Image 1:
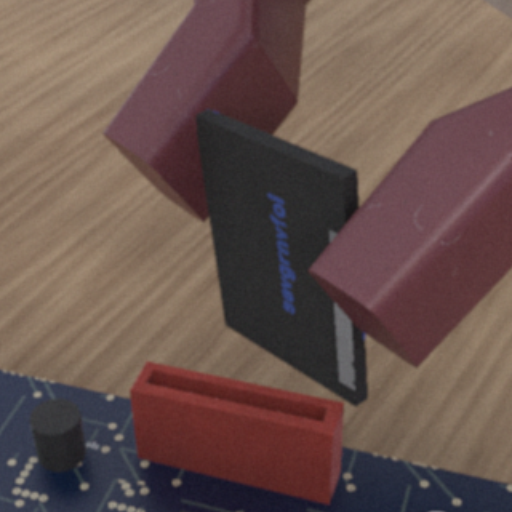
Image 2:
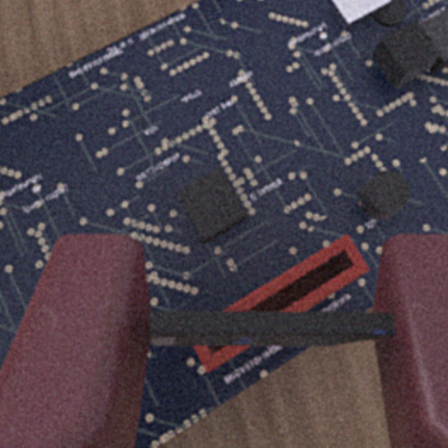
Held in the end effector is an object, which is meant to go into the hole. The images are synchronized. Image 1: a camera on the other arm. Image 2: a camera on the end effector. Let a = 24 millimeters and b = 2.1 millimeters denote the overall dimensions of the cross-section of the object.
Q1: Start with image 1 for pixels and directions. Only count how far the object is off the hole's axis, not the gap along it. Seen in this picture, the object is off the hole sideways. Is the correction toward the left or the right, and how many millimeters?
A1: Toward the left, 8 mm
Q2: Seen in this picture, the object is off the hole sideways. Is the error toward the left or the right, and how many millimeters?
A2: Toward the right, 8 mm
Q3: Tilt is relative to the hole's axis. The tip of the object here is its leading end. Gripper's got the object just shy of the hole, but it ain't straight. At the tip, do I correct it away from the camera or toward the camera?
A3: Away
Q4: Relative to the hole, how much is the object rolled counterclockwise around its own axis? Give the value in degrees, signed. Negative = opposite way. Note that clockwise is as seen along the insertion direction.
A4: -30
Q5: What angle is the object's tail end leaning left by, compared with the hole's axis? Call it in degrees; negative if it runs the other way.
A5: 5
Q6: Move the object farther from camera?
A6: Yes
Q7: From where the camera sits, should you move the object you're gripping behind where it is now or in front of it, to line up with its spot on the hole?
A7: Behind
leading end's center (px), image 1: (292, 360)
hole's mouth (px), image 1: (235, 394)
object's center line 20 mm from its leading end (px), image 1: (279, 230)
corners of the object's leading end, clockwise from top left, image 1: (225, 326), (236, 319), (368, 399), (356, 408)
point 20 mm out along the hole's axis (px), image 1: (231, 274)
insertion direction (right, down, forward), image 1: [0.07, 0.78, 0.62]
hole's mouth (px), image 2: (280, 300)
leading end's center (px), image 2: (243, 337)
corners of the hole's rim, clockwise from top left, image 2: (202, 337), (344, 249), (354, 265), (211, 355)
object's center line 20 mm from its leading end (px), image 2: (261, 329)
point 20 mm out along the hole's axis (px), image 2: (291, 293)
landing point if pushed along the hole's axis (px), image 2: (242, 337)
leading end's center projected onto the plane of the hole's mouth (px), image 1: (292, 397)
